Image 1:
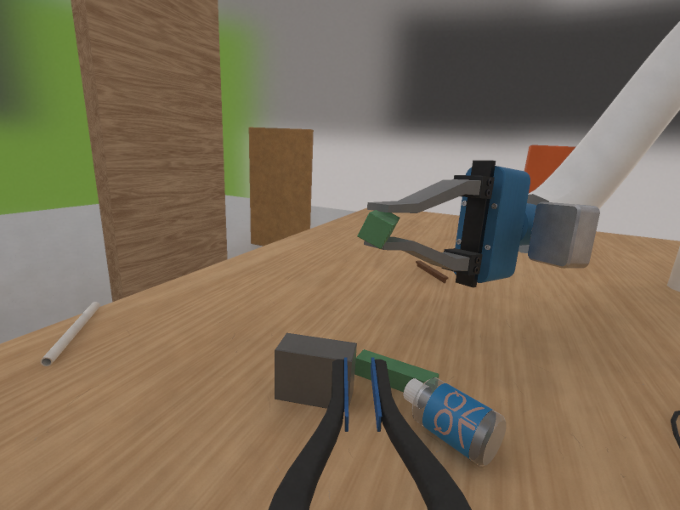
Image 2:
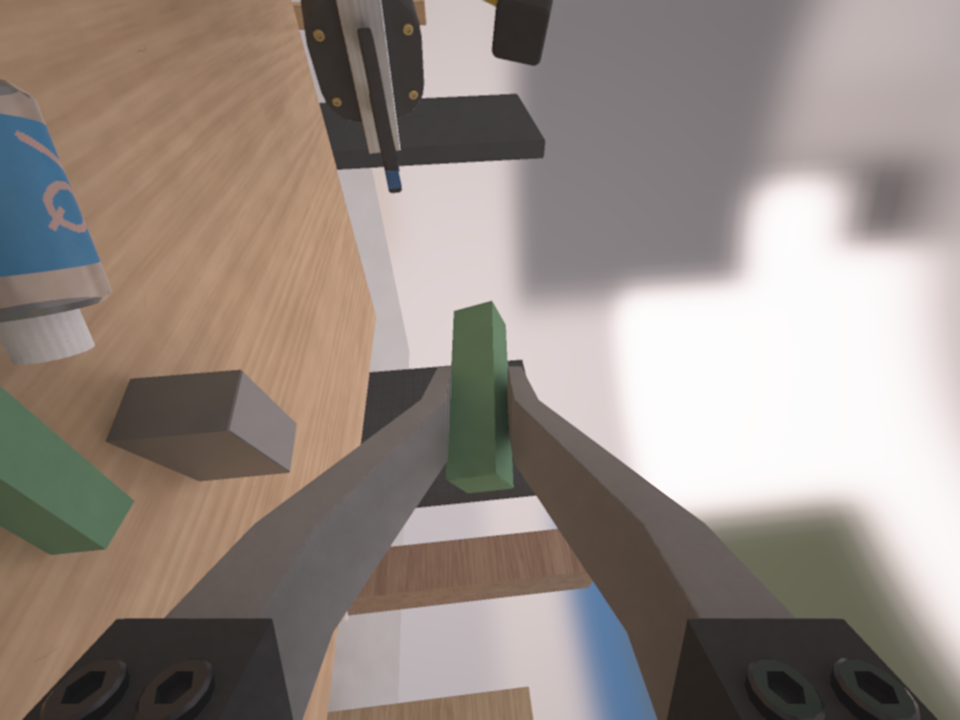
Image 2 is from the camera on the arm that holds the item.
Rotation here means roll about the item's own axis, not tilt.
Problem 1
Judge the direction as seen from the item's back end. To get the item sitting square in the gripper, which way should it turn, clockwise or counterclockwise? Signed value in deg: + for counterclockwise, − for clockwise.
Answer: -22
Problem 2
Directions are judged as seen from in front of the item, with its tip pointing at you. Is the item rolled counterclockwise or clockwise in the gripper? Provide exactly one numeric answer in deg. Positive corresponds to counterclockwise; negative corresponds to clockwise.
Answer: -22
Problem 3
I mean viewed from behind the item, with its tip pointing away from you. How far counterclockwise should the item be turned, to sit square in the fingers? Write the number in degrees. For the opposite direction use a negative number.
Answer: -22
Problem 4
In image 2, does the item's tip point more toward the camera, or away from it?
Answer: away
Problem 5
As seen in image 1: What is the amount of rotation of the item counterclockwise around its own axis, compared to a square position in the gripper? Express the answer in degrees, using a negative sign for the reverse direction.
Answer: -22
